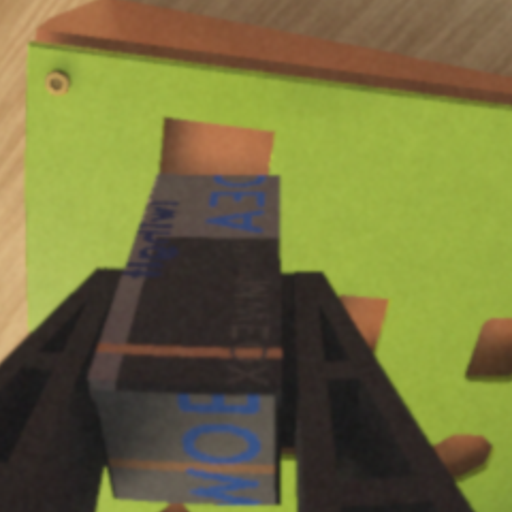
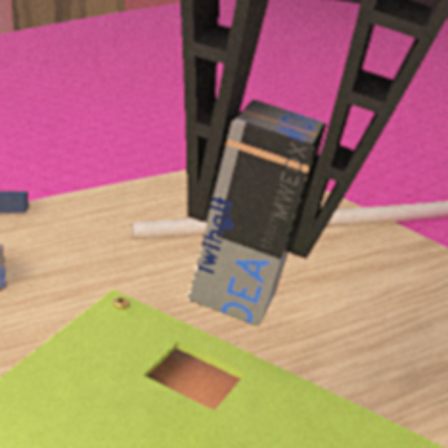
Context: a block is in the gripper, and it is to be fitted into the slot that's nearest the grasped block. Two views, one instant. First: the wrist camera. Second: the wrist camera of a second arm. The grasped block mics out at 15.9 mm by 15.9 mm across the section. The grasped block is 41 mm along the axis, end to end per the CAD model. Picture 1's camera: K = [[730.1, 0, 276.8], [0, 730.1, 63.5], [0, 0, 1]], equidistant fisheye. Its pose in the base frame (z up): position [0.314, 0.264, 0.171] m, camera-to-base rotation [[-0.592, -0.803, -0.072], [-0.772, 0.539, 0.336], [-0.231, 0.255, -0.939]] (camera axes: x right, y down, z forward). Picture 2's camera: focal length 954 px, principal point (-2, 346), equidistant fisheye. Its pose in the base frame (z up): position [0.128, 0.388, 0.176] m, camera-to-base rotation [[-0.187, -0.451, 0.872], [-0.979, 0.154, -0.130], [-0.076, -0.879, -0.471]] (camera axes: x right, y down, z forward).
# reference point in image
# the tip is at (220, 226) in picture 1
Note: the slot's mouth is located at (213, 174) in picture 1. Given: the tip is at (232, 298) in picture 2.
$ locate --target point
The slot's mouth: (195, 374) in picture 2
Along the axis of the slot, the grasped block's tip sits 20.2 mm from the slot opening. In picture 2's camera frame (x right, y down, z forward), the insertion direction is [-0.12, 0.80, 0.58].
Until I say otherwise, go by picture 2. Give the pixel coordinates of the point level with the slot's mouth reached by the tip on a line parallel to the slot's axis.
(209, 373)

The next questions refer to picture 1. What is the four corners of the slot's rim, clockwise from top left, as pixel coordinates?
(163, 116), (275, 131), (260, 229), (154, 214)

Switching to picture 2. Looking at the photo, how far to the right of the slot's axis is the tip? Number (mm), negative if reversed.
2.9

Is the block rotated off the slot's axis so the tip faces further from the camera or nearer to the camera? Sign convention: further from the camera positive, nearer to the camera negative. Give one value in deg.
0

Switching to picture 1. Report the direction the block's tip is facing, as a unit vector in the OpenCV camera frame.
[0.00, -0.29, 0.96]

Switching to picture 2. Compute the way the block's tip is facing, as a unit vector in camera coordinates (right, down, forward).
[-0.12, 0.80, 0.58]

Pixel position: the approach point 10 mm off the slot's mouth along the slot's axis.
(206, 337)

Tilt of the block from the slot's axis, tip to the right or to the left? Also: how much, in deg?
0°

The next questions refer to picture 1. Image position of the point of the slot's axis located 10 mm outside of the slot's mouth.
(207, 204)

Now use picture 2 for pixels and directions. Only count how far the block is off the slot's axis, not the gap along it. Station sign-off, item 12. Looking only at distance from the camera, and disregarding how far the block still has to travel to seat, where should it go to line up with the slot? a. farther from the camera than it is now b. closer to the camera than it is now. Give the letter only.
b

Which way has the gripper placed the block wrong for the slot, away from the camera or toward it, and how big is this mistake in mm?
Away from the camera, 1.8 mm.

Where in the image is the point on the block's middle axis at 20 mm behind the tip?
(256, 214)

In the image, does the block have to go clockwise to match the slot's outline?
Yes.

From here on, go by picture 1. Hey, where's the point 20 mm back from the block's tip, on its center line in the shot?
(207, 315)

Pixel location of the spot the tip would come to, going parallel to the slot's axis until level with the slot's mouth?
(229, 162)

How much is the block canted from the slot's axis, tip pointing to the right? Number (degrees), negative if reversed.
0
